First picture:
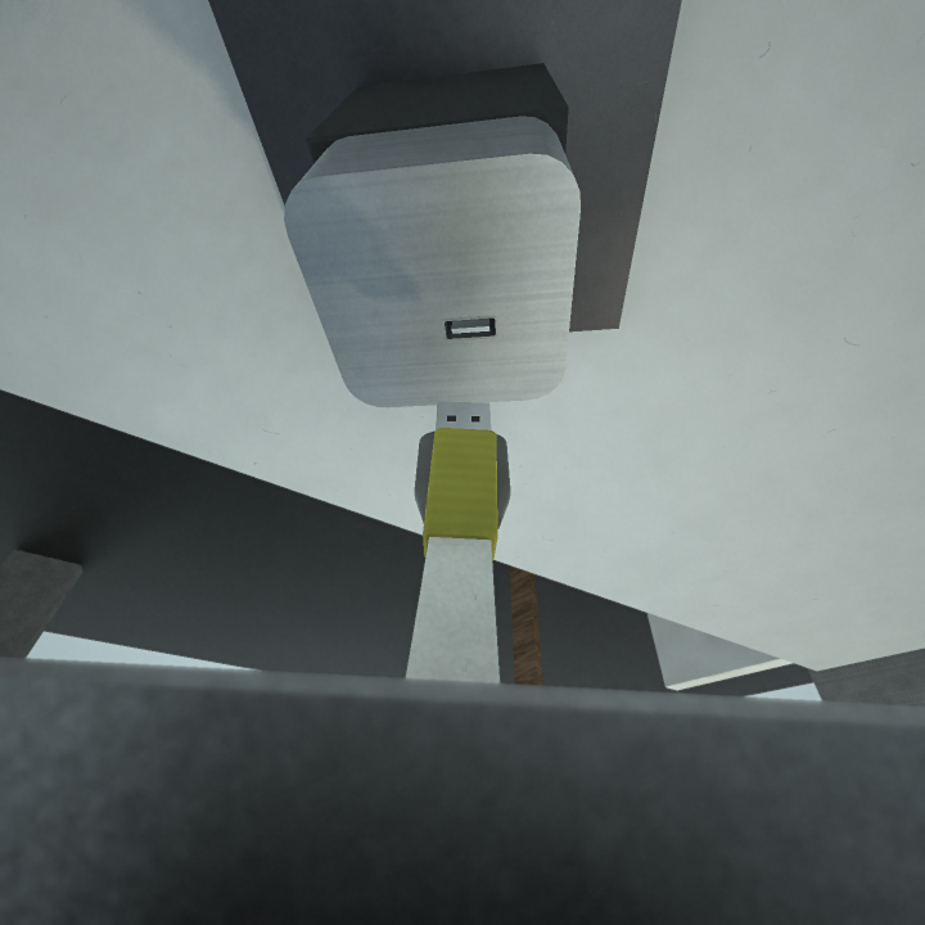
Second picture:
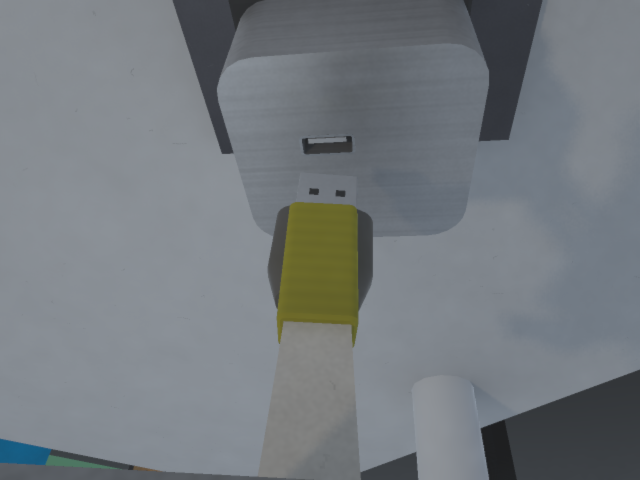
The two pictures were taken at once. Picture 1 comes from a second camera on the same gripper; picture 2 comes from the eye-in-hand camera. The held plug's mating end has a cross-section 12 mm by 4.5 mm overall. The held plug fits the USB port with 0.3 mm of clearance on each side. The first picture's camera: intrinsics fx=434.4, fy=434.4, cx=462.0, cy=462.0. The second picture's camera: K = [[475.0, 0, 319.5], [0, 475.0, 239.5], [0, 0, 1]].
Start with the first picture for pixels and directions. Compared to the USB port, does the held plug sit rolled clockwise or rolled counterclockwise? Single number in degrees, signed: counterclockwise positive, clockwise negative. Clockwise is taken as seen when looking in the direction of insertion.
-8

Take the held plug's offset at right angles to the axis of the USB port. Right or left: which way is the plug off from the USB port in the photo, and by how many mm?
Left, 1 mm

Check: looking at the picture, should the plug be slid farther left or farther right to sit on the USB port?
Farther right

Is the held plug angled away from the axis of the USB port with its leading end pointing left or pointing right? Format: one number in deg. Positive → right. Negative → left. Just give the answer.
-1

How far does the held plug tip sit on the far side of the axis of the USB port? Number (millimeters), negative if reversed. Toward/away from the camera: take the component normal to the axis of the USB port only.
7

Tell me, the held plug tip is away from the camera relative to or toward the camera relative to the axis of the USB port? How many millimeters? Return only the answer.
7 mm away
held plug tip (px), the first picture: [463, 408]
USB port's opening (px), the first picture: [470, 328]
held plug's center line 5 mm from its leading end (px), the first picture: [463, 424]
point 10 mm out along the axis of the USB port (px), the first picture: [469, 352]
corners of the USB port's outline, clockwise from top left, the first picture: [444, 321], [495, 317], [495, 335], [446, 339]
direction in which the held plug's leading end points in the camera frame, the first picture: [0.01, -0.76, 0.65]
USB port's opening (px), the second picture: [327, 145]
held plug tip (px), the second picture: [328, 181]
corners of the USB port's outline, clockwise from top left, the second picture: [301, 138], [351, 135], [352, 152], [304, 154]
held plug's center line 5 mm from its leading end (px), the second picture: [327, 198]
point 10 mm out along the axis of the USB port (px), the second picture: [325, 171]
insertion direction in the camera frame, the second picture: [0.05, -0.75, 0.65]
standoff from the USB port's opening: 22 mm
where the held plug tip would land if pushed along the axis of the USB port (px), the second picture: [331, 120]
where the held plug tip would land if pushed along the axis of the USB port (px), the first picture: [466, 353]

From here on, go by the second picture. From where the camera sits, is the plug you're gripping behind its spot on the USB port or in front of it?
In front

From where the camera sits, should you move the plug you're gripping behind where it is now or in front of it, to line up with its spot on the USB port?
Behind
